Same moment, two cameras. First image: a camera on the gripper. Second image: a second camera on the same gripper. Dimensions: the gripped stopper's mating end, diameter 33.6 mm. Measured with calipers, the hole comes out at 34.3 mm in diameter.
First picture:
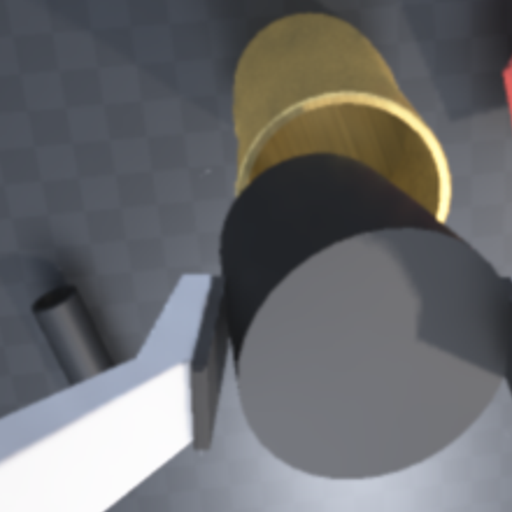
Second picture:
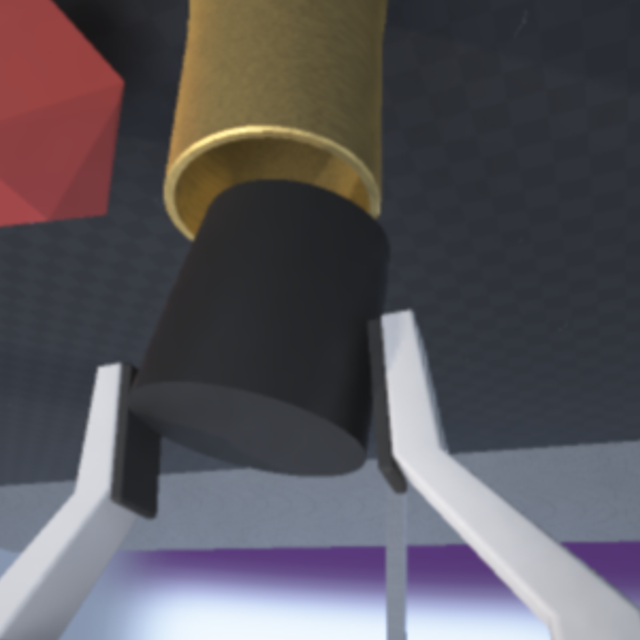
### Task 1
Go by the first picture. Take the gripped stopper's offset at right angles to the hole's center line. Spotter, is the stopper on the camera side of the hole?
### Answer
No
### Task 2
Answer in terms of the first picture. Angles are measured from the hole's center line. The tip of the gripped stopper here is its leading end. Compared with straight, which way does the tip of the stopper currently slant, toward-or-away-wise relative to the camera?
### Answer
Toward the camera
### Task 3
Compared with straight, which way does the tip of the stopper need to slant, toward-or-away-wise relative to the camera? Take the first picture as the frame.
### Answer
Away from the camera
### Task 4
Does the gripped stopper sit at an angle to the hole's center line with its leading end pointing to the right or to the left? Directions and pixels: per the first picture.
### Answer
Left
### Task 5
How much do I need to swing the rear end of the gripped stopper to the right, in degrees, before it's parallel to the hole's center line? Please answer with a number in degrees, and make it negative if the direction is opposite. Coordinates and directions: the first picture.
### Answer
-9
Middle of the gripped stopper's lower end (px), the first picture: x=313, y=241
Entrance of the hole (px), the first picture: x=344, y=197
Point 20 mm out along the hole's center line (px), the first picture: x=360, y=247
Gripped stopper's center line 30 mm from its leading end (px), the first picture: x=372, y=343
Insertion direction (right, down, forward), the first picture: [-0.10, -0.33, 0.94]
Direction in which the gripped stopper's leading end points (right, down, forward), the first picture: [-0.26, -0.34, 0.90]
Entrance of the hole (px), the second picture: x=271, y=209
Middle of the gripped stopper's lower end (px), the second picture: x=296, y=242
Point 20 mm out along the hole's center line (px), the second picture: x=263, y=307
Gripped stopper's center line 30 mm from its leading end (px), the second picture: x=251, y=411
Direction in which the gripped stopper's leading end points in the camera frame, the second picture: [0.24, -0.91, 0.34]
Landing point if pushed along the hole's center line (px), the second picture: x=299, y=190
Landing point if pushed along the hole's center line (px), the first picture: x=308, y=216
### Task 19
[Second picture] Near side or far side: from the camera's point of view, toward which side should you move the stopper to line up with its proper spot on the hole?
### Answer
Far side
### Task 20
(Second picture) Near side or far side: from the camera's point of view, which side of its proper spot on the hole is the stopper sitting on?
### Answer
Near side
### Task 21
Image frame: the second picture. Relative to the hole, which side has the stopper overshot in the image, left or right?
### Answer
Right
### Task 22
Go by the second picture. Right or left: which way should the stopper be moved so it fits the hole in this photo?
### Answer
left
